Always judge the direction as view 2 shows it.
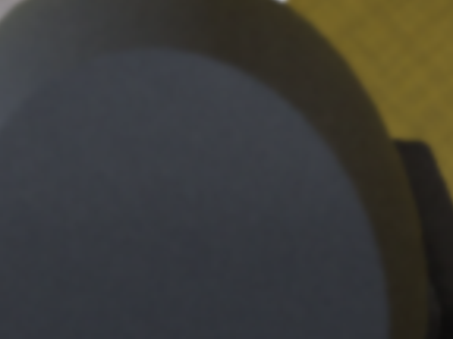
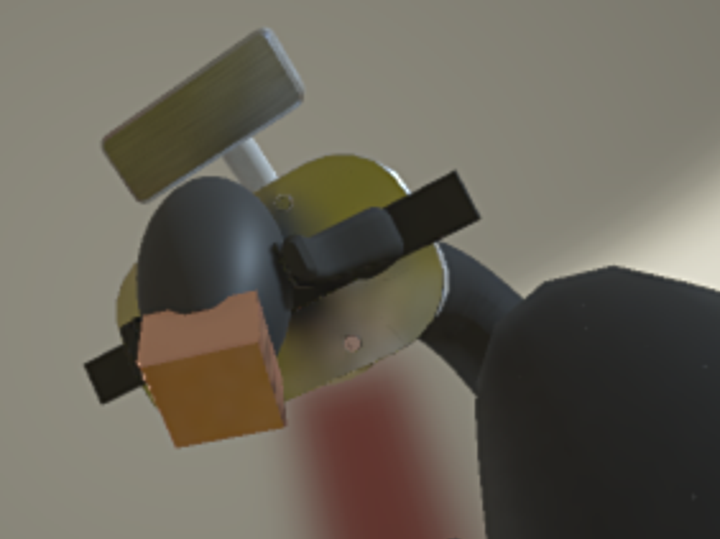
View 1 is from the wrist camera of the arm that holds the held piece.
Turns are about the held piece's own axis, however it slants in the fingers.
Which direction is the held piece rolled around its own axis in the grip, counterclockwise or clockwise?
Clockwise
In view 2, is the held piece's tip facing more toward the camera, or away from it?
Toward
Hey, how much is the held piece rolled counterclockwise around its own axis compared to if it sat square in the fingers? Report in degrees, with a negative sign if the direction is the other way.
-16.7
